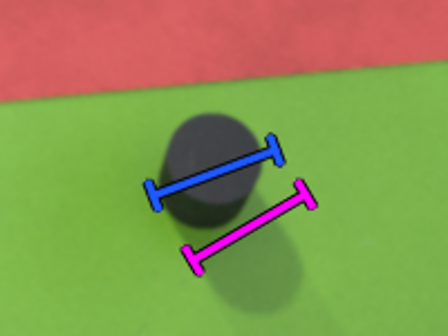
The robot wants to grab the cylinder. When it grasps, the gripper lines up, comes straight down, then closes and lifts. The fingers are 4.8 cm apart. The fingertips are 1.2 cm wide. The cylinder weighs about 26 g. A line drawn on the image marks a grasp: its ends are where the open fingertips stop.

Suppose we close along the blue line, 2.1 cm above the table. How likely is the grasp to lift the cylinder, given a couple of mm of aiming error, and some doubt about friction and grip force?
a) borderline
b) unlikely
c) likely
c
